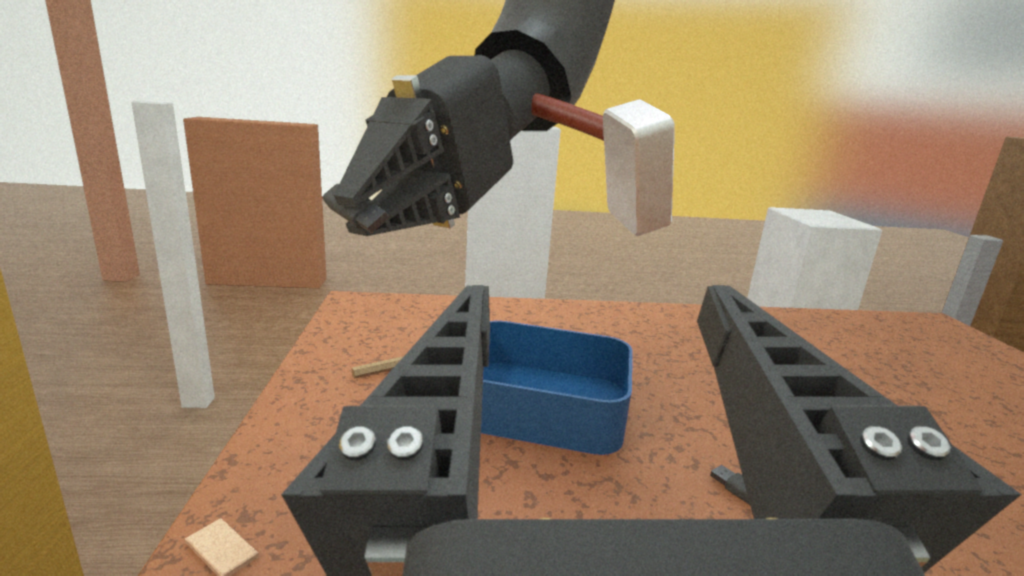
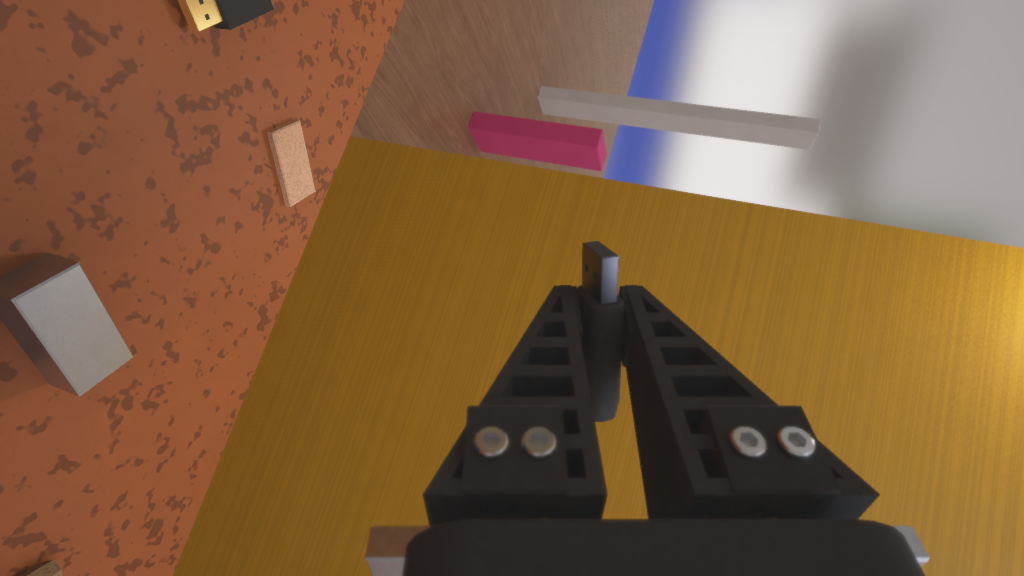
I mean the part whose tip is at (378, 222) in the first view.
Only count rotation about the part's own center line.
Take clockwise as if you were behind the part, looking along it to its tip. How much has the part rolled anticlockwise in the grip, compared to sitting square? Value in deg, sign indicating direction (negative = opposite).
-15.2
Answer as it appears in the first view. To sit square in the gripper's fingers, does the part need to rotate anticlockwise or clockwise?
clockwise
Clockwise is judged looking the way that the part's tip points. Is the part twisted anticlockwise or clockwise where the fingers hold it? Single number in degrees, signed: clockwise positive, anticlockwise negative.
15.2
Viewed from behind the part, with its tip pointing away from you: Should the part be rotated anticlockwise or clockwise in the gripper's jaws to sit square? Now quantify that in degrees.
anticlockwise, 15.2 degrees
